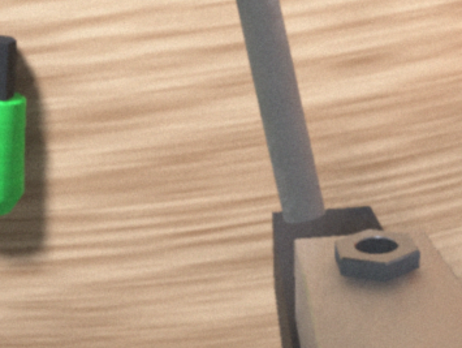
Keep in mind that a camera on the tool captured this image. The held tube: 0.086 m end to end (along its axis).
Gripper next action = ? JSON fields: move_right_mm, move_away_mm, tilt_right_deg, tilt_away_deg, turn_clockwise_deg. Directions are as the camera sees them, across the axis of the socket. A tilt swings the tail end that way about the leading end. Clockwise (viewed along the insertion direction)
{"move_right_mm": 12.5, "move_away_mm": 9.4, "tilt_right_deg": 11, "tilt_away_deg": -4, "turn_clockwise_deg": 0}
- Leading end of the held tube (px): [304, 215]
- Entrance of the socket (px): [376, 245]
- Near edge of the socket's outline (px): [377, 253]
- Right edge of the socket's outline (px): [398, 244]
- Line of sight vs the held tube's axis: 73°

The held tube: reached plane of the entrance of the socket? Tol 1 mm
No
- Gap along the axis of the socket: 10.0 mm
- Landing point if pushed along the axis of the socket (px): [305, 268]
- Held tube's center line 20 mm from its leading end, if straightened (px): [302, 101]
